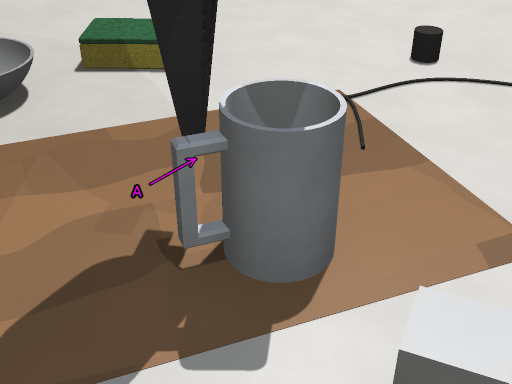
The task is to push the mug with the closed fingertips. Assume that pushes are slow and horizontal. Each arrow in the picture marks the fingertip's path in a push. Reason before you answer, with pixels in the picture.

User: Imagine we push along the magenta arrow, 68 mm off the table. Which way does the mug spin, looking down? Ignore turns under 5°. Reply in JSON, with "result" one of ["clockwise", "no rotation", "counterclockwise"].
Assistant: Center of mass: (270, 190)
Path: (150, 184) to (195, 158)
Looking along the push, its line passes 29 mm left of the center of mass.
Pushing on the left turns it clockwise.
Answer: {"result": "clockwise"}
